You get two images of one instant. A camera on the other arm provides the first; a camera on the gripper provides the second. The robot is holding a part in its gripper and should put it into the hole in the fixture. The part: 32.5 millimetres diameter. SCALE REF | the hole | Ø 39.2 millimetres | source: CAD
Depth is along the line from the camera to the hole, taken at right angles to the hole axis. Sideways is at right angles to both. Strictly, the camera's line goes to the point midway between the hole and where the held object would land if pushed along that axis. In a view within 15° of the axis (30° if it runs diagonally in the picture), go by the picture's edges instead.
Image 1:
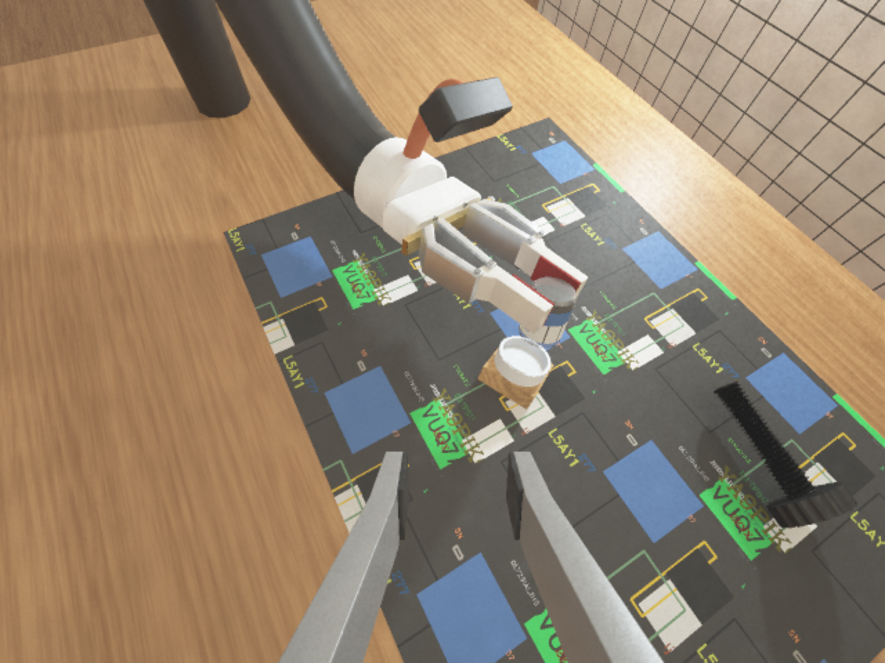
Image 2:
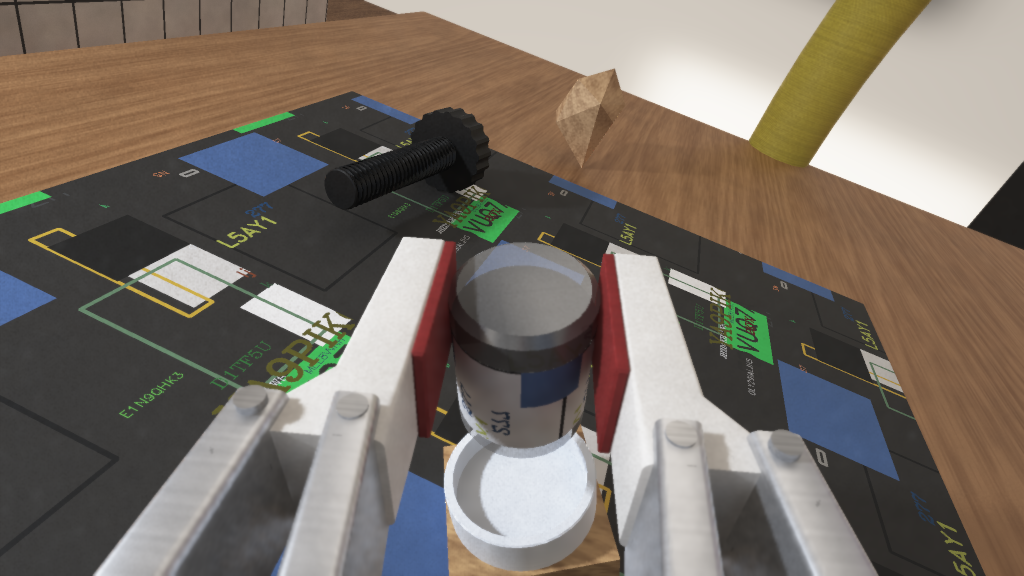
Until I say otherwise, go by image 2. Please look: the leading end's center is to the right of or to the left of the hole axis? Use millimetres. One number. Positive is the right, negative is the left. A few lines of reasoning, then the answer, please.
Leading end at x=521, y=406, hole at x=519, y=472
Gap along the axis ≈ 26.9 mm
Pushed straight in, it lands at x=528, y=466
Its miss has a component of 9.5 px to the right
Scale that way ≈ 3.42 px/mm
Offset = 9.5 / 3.42 = 2.8 mm
Final answer: 2.8
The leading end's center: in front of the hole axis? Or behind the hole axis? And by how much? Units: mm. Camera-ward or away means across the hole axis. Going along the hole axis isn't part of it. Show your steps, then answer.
Image 2: leading end at x=521, y=406, hole at x=519, y=472
Image 1: leading end at x=538, y=334, hole at x=525, y=355
Let g be the gap along the axis, d the offset away from image 2's camera, and s the offset to the right in image 2
s ≈ 2.8 mm
In image 2 it looks 16.3 mm out along the axis: 0.56 g + 0.83 d - 0.01 s = 16.3
In image 1 it looks 18.8 mm out along the axis: 0.77 g - 0.07 d - 0.64 s = 18.8
Solving: g = 26.9 mm, d = 1.5 mm
Final answer: behind, 1.5 mm
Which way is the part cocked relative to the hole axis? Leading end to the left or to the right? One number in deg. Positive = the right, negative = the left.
-4
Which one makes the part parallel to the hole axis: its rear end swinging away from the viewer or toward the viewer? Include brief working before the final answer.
Leading end at x=521, y=406
30 mm back along its center line: x=523, y=330
If it were straight, that would be at x=511, y=320
The difference has a component of 9.9 px toward the viewer
At about 2.89 px/mm, that's 9.9 / 2.89 = 3.4 mm
Its rear end leans asin(3.4 / 30) = 7° that way, so its leading end points away from the viewer
Final answer: away
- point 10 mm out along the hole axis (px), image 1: x=530, y=346
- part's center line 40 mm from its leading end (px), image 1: x=553, y=293
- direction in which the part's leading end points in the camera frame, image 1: [-0.11, 0.73, 0.68]
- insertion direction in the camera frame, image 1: [-0.24, 0.71, 0.66]
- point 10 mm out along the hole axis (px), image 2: x=516, y=451
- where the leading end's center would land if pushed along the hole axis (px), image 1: x=525, y=358
